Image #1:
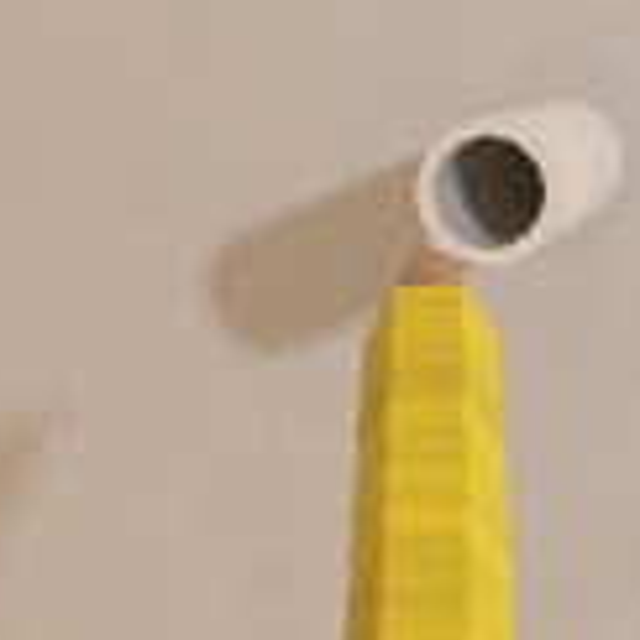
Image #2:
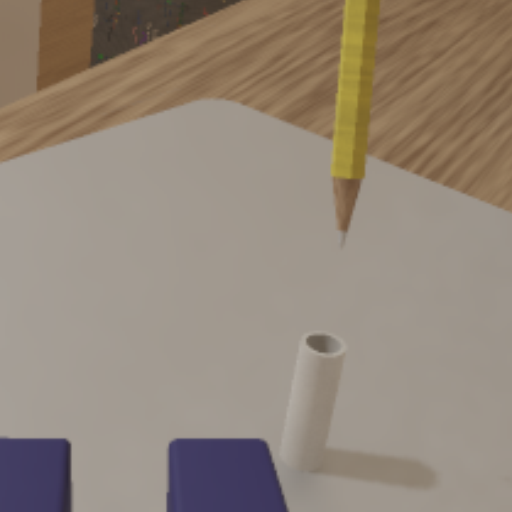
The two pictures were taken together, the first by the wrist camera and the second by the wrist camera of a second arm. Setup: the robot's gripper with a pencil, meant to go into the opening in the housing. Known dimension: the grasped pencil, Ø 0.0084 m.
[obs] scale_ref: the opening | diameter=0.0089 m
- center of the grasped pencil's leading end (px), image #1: (430, 241)
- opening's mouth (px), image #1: (488, 192)
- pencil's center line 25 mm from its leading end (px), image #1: (430, 389)
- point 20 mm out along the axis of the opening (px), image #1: (438, 214)
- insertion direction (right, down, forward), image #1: [0.20, -0.18, 0.96]
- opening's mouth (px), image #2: (323, 343)
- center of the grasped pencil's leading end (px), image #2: (341, 248)
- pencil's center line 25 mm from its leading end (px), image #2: (350, 144)
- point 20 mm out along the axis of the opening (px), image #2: (337, 274)
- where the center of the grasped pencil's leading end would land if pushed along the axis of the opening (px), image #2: (322, 340)
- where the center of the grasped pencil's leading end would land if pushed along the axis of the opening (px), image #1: (498, 208)
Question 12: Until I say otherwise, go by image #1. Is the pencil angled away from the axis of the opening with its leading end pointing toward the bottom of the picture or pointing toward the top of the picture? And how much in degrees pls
15° up
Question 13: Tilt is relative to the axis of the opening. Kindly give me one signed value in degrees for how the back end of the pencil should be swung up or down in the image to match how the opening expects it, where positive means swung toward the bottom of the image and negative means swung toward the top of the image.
-15°
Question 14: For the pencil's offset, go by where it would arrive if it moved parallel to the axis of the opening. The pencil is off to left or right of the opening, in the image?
Right
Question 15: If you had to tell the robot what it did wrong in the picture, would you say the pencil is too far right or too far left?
I'd say it's too far right.
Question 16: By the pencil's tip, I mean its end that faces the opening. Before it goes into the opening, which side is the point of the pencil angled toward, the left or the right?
It's angled toward the left.
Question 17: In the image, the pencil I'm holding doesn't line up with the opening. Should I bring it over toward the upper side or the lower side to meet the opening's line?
upper
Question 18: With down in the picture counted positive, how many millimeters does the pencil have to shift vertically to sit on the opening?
-1 mm
